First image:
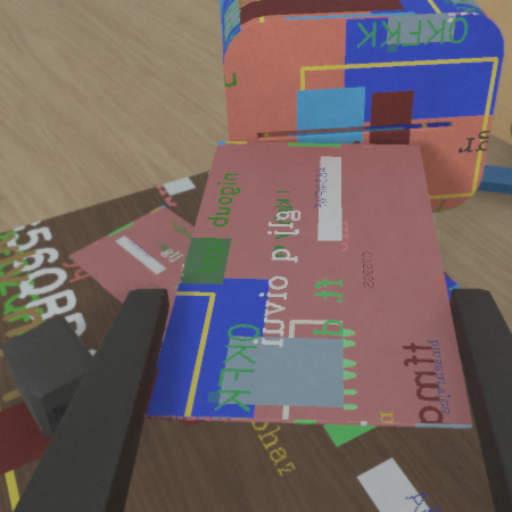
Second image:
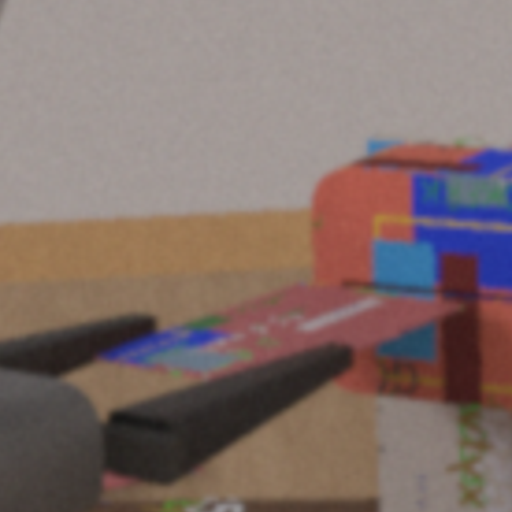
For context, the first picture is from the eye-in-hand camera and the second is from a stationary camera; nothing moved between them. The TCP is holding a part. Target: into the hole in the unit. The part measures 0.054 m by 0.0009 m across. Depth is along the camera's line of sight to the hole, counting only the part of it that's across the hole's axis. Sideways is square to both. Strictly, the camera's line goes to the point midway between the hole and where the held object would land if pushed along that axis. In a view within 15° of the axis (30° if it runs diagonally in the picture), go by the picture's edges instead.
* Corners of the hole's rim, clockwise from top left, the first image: (261,134), (450,122), (449,127), (261,138)
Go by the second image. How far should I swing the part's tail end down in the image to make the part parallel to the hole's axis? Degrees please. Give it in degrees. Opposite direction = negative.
4
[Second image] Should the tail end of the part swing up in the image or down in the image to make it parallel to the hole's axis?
Down
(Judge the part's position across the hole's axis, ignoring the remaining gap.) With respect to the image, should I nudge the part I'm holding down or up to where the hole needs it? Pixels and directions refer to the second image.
down
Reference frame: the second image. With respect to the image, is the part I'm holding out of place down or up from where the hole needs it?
up
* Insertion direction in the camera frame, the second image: [0.45, -0.16, 0.88]
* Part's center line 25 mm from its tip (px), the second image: (326,315)
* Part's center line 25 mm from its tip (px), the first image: (316,199)
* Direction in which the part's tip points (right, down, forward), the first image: [0.03, -0.57, 0.82]
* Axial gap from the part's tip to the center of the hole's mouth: 5.5 mm
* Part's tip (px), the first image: (318,144)
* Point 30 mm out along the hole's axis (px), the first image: (378,194)
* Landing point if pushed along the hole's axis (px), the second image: (390,289)
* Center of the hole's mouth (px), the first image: (357,130)
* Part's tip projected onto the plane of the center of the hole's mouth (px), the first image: (315,133)
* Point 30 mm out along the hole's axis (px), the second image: (378,320)
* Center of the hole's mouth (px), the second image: (428,292)
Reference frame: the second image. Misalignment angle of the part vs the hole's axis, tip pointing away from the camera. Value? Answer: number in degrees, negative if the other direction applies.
-7
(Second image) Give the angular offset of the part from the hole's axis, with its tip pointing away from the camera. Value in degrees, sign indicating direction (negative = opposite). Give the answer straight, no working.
-7
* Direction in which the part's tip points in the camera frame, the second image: [0.58, -0.15, 0.80]
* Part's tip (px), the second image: (381,294)
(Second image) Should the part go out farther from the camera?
No
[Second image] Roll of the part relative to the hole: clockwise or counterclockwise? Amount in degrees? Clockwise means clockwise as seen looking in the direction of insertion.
0°
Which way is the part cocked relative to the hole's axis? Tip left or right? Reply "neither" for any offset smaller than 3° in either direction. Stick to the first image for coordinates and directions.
Right
